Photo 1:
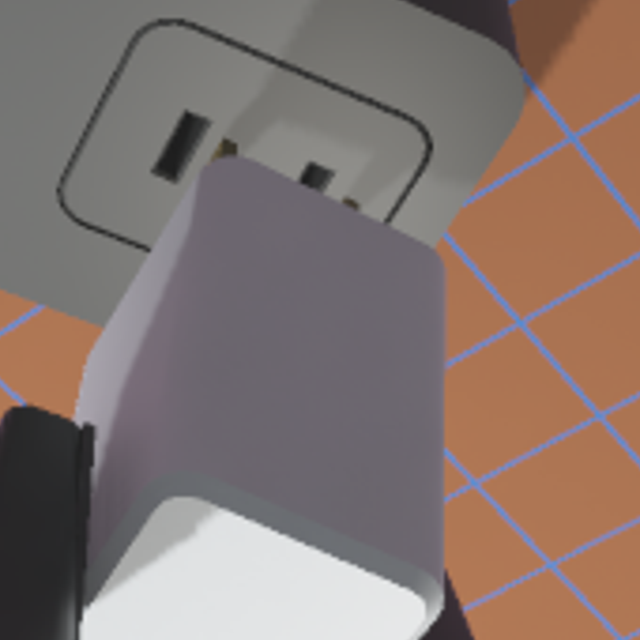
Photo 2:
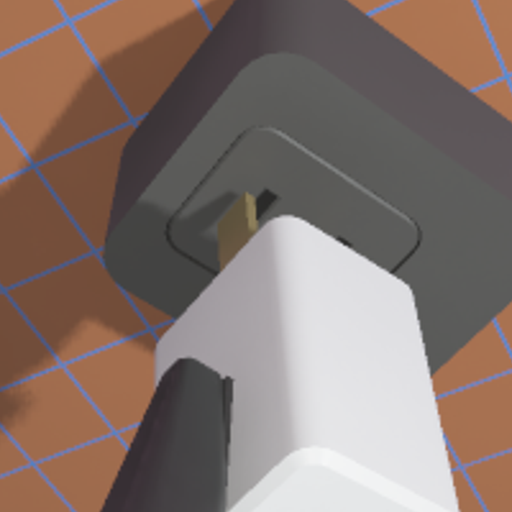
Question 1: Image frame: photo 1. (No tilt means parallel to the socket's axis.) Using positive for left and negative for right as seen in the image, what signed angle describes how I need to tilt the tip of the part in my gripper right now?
5°
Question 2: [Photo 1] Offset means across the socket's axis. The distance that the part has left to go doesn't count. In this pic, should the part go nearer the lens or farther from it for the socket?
Nearer
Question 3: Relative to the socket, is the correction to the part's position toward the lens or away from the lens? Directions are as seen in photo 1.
Toward the lens
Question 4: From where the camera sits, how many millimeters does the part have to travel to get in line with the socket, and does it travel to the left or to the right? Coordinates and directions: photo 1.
3 mm, to the left
